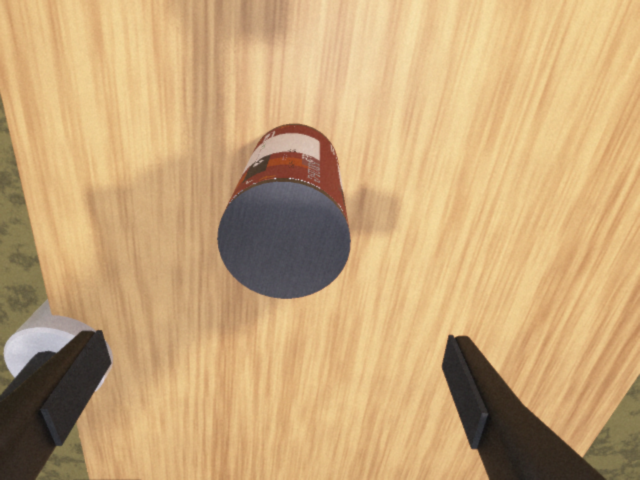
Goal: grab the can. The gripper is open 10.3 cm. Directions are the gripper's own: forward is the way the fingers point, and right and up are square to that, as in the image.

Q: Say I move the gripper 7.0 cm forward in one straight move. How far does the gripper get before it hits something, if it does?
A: All the way
